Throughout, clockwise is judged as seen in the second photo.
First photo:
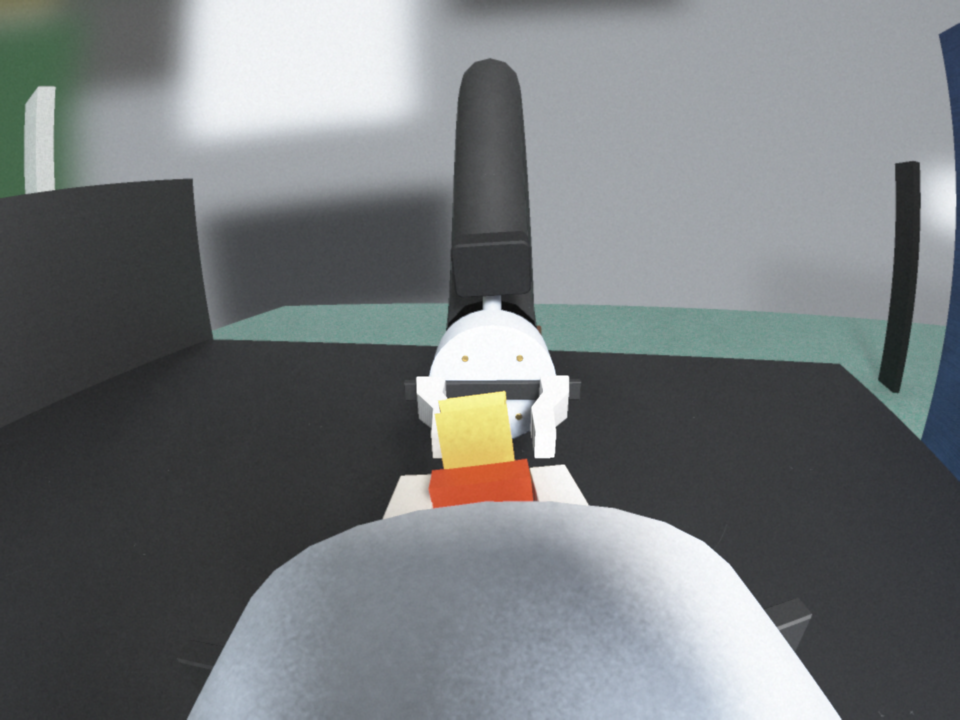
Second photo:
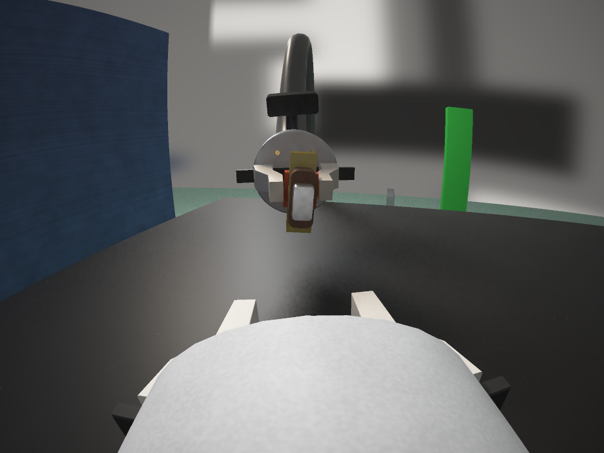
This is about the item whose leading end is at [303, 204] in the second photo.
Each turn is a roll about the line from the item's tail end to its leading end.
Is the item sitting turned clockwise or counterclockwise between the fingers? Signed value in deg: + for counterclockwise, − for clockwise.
-4.4

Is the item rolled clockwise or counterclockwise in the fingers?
Clockwise
